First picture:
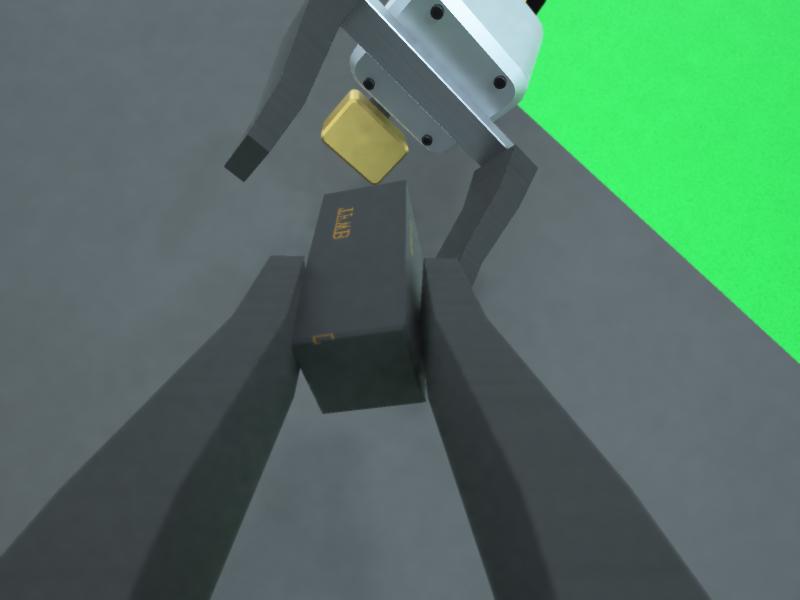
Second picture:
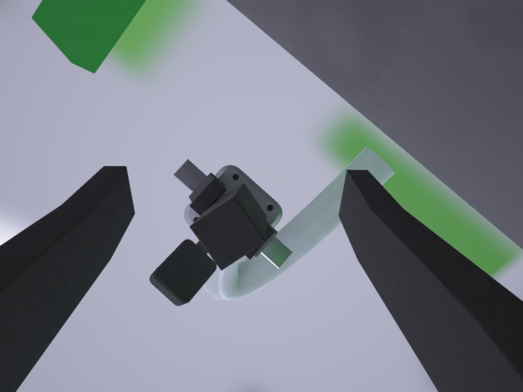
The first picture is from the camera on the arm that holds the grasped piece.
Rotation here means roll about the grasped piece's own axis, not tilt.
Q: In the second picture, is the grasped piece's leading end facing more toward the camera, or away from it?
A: toward
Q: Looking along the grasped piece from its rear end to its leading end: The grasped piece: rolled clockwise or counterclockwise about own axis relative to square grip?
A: counterclockwise
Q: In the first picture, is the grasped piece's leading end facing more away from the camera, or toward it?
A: away
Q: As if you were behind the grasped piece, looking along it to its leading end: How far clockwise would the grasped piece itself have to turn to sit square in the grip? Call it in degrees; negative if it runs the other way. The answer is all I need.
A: 13.8
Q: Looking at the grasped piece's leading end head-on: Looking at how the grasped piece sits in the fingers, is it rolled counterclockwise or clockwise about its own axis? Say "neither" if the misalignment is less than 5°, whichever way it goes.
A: clockwise
